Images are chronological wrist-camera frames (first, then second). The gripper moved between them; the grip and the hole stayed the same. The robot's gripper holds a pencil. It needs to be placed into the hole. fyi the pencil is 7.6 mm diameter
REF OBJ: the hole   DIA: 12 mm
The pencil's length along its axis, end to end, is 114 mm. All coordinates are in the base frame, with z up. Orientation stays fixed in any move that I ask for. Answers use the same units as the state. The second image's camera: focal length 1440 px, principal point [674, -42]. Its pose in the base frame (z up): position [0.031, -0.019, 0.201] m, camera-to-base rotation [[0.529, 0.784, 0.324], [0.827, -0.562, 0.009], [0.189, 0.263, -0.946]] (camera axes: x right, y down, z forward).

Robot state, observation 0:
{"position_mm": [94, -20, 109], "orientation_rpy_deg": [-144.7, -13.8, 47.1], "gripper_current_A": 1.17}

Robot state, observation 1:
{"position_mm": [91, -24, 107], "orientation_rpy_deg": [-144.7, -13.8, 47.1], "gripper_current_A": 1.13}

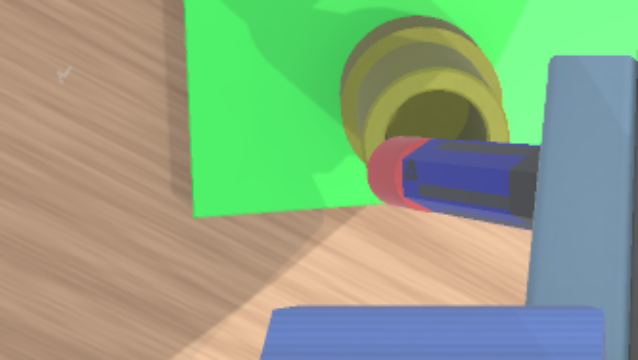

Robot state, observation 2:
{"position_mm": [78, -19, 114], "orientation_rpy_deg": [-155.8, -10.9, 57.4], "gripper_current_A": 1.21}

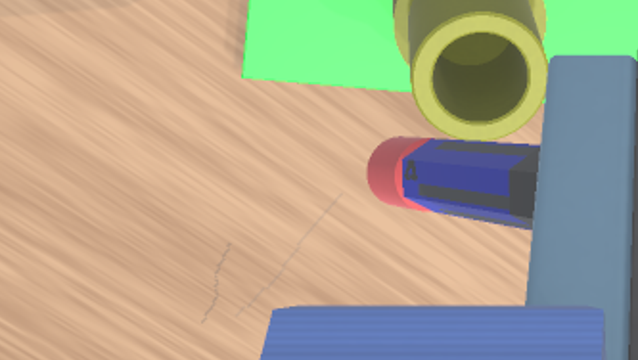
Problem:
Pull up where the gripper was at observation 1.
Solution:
[91, -24, 107]
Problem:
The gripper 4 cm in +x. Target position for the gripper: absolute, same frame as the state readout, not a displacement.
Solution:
[118, -19, 114]
